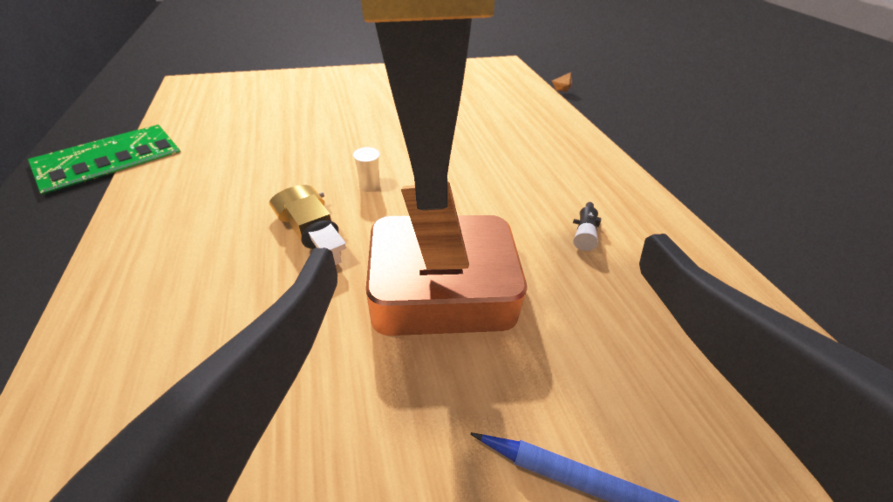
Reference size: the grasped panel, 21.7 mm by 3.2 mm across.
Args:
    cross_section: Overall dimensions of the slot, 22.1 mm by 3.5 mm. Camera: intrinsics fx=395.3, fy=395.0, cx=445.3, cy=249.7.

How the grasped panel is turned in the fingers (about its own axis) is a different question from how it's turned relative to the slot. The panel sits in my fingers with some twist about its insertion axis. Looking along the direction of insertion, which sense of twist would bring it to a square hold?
Counterclockwise
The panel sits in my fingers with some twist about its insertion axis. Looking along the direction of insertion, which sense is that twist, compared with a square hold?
Clockwise
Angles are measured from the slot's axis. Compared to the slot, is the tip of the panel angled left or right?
Right.
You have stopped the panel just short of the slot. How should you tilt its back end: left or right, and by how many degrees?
Right, 16°
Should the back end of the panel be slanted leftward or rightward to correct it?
It should be slanted rightward.
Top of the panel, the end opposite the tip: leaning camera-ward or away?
Away
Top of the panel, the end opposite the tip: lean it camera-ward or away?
Camera-ward
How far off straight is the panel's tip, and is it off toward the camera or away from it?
8°, toward the camera
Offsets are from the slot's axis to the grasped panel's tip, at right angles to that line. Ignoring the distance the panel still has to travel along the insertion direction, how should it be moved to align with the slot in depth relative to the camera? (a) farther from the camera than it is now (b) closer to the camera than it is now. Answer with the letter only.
a
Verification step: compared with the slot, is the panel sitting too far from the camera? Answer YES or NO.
NO
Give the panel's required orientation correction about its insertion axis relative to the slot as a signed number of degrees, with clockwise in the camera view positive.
-17°
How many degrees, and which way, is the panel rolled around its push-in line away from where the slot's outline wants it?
17° clockwise.
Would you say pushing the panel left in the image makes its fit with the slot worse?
No
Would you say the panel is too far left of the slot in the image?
No
